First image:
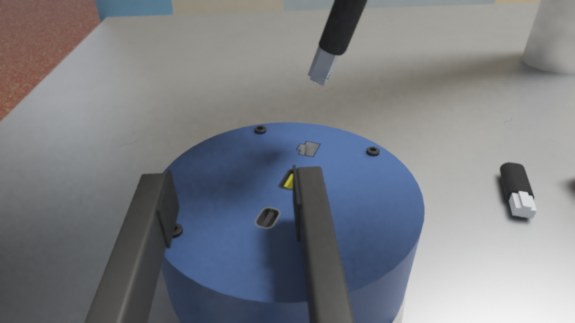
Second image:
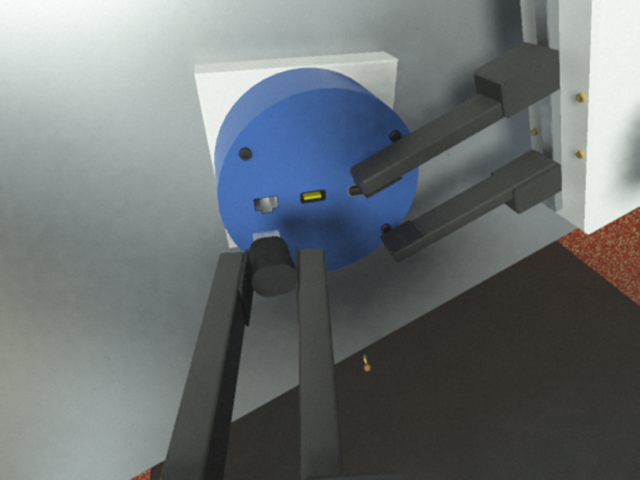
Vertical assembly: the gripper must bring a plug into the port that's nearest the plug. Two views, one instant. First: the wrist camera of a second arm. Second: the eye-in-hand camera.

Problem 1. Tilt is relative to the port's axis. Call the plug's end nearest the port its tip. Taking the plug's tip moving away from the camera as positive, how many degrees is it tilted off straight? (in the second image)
18.0°

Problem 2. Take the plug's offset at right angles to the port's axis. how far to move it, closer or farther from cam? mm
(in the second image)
farther, 3.0 mm

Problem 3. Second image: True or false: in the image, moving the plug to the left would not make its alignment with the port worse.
False
